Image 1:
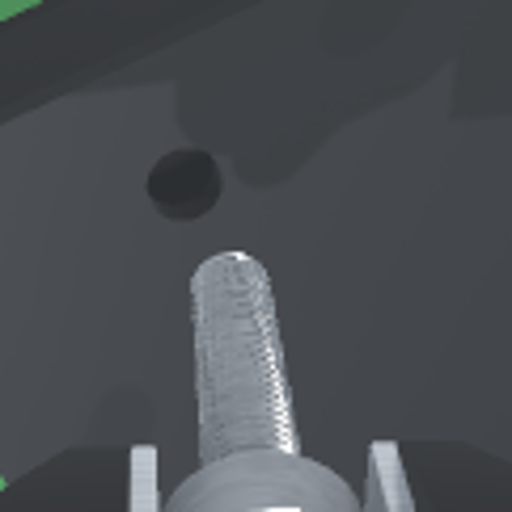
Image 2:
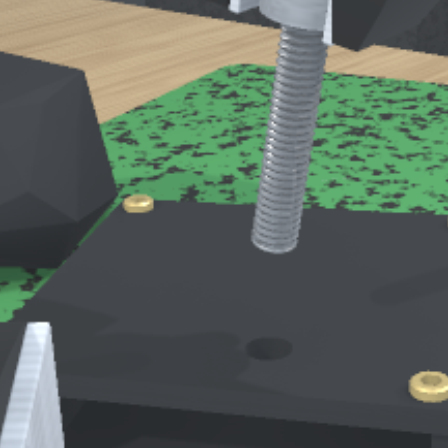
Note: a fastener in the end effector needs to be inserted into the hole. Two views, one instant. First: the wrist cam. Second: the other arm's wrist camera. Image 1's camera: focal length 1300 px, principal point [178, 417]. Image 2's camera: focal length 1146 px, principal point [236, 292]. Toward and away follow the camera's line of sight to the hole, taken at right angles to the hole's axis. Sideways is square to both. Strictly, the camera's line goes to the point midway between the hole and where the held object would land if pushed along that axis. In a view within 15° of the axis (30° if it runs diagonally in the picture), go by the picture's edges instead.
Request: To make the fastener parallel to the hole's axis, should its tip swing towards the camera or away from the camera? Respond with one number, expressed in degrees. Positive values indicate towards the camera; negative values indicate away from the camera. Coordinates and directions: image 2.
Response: 7
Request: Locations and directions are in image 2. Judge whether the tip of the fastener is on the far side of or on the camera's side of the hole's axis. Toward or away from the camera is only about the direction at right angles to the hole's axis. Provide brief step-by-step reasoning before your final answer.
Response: Image 2: tip at [273, 242], hole at [268, 348]
Image 1: tip at [230, 286], hole at [185, 185]
Let g be the gap along the axis, d the offset away from image 2's camera, and s the offset to the right in image 2
s ≈ 1.5 mm
In image 2 it looks 18.3 mm out along the axis: 0.88 g + 0.48 d = 18.3
In image 1 it looks 10.9 mm out along the axis: 0.44 g + 0.89 d + 0.12 s = 10.9
Solving: g = 19.5 mm, d = 2.4 mm
So: Far side
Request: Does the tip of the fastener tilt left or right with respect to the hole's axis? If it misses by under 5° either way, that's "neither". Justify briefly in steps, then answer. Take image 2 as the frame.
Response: Tip at [273, 242]
30 mm back along its center line: [298, 79]
If it were straight, that would be at [268, 70]
The difference has a component of 29.3 px right
At about 6.3 px/mm, that's 29.3 / 6.3 = 4.7 mm
Its back end leans asin(4.7 / 30) = 9° that way, so its tip points left
So: Left
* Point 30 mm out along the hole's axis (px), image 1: [256, 309]
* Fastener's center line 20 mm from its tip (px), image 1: [243, 389]
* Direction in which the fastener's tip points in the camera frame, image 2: [-0.11, 0.84, 0.54]
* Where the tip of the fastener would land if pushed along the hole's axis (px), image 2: [277, 341]
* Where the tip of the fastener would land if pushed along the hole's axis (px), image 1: [187, 209]
